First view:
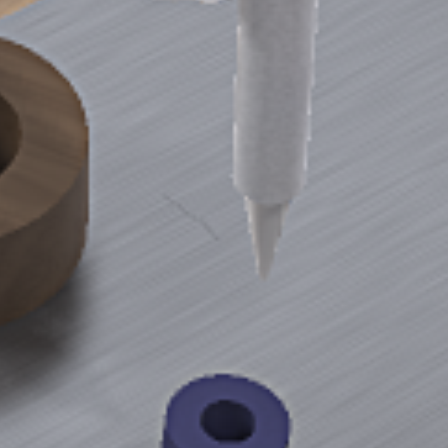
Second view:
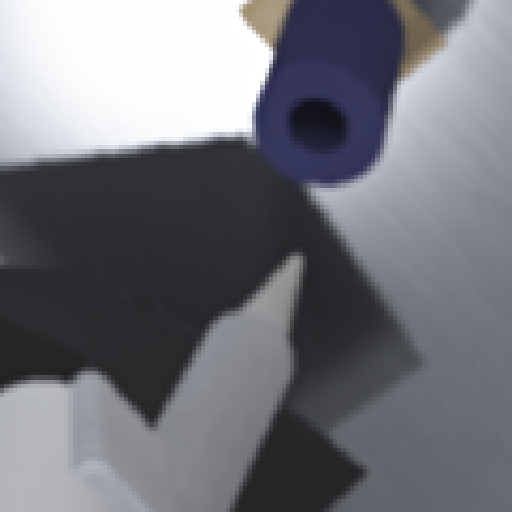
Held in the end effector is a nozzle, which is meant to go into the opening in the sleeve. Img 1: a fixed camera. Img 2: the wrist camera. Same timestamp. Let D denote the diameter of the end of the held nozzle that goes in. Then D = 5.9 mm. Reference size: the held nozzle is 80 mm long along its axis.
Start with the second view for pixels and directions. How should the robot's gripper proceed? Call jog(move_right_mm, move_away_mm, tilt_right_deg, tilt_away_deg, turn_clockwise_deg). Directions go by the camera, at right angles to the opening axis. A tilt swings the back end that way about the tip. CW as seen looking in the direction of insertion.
jog(-1.7, -1.1, 6, 2, 0)
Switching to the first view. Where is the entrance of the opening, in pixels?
(228, 421)
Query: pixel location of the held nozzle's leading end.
(263, 276)
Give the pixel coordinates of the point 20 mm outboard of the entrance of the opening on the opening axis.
(245, 311)
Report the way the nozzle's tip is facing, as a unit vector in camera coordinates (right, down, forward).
[0.00, 0.60, 0.80]
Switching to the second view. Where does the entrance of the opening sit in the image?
(317, 125)
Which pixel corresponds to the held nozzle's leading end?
(296, 260)
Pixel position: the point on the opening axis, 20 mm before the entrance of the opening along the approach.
(290, 219)
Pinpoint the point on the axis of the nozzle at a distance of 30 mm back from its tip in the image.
(211, 429)
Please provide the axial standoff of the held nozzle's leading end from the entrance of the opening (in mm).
25 mm
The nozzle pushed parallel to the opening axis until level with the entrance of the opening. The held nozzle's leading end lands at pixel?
(329, 138)
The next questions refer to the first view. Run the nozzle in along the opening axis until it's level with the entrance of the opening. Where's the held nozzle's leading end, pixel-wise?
(240, 415)
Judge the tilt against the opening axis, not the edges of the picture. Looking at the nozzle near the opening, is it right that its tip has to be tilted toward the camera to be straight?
Yes
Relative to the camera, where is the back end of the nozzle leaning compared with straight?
Toward the camera
